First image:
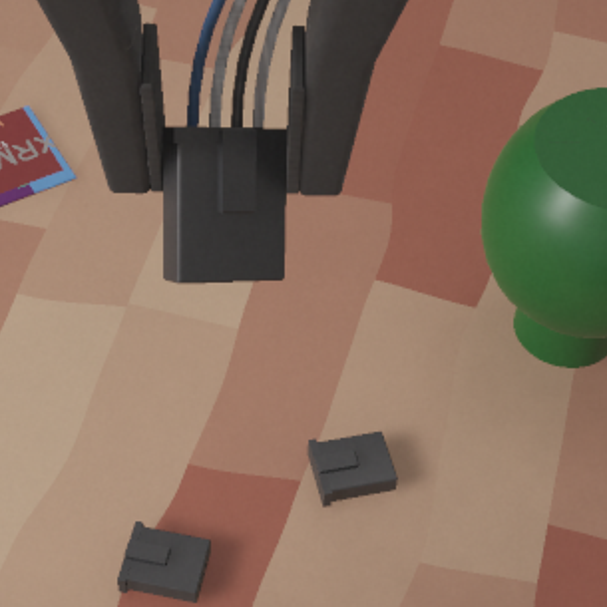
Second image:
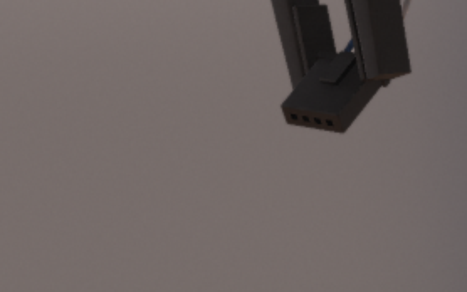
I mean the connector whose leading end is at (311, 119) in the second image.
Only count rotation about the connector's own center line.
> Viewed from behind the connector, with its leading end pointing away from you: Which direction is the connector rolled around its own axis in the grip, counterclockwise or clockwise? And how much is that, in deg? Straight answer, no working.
26.2° counterclockwise
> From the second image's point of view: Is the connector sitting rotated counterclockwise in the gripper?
no
